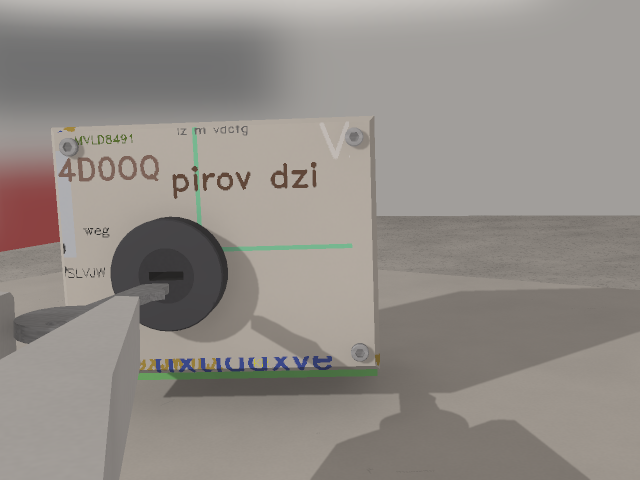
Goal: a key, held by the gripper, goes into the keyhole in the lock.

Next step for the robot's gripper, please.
Tilt the key's tail end 6° right, pivoting on its tip. Twist it 3° counterclockwise, as seen from its tail end. Move the key 2.0 mm left and 1.3 mm toward the top of the picture. Then push it straight in.

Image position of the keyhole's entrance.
(166, 276)

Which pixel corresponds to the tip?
(163, 287)

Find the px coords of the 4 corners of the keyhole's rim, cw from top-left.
(148, 272), (183, 271), (183, 280), (149, 280)

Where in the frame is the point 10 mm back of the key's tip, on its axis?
(147, 294)

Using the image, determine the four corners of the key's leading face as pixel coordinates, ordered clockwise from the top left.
(158, 283), (169, 283), (169, 291), (158, 291)

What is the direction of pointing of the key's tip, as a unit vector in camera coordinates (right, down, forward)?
[0.15, -0.09, 0.99]

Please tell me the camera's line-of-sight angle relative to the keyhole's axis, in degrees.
19

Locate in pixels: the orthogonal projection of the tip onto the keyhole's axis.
(155, 282)

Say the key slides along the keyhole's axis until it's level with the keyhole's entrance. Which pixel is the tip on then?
(173, 280)

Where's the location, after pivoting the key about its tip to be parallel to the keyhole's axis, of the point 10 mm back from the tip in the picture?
(151, 295)

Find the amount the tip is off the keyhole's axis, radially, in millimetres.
2.4
